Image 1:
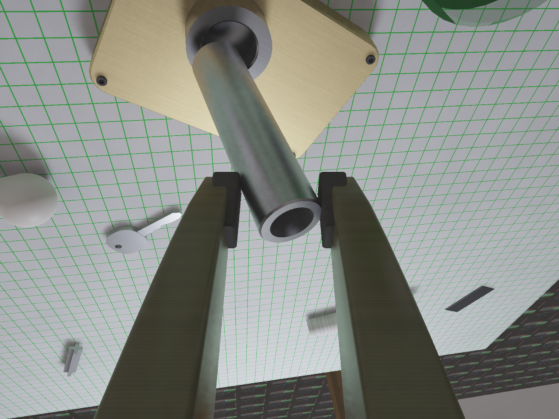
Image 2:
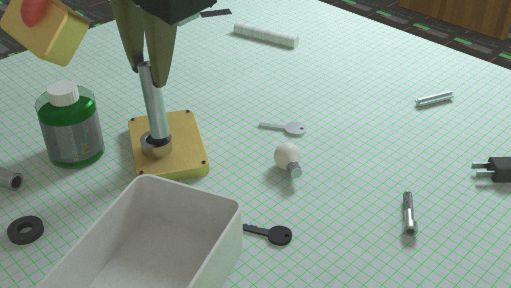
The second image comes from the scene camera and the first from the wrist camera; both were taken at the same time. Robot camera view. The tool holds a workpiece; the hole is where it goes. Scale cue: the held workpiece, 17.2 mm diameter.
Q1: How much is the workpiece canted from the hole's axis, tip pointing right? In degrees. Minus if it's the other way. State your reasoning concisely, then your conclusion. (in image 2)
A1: Tip at (160, 135)
50 mm back along its center line: (150, 85)
If it were straight, that would be at (154, 89)
The difference has a component of 3.5 px left
At about 1.13 px/mm, that's 3.5 / 1.13 = 3.1 mm
Its tail end leans asin(3.1 / 50) = 4° that way, so its tip points right
Answer: 4
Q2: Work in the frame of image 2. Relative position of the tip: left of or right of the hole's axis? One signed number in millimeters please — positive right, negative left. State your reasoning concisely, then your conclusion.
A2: Tip at (160, 135), hole at (155, 138)
Gap along the axis ≈ 5.1 mm
Pushed straight in, it lands at (161, 139)
Its miss has a component of 5.3 px right
Scale that way ≈ 1.07 px/mm
Offset = 5.3 / 1.07 = 5.0 mm
Answer: 5.0
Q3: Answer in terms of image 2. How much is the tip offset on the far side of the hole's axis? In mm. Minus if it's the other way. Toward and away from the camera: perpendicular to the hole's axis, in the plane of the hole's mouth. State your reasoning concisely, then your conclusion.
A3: Image 2: tip at (160, 135), hole at (155, 138)
Image 1: tip at (217, 64), hole at (229, 49)
Let g be the gap along the axis, d the offset away from image 2's camera, and s the offset to the right in image 2
s ≈ 5.0 mm
In image 2 it looks 2.6 mm out along the axis: 0.82 g + 0.58 d = 2.6
In image 1 it looks -5.2 mm across the axis (right is positive): 0.76 d - 0.65 s = -5.2
Solving: g = 5.0 mm, d = -2.6 mm
Answer: -2.6
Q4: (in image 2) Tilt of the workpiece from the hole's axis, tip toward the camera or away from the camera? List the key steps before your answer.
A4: Tip at (160, 135)
50 mm back along its center line: (150, 85)
If it were straight, that would be at (154, 89)
The difference has a component of 5.4 px away from the camera
At about 0.56 px/mm, that's 5.4 / 0.56 = 9.6 mm
Its tail end leans asin(9.6 / 50) = 11° that way, so its tip points toward the camera
Answer: Toward
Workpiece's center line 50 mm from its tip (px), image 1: (264, 165)
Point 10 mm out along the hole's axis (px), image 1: (232, 64)
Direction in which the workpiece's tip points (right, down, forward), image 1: [-0.35, -0.75, 0.56]
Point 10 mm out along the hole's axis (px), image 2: (154, 129)
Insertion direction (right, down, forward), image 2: [0.00, 0.80, 0.59]
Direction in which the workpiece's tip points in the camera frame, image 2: [0.10, 0.89, 0.44]
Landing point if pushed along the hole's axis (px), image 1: (216, 57)
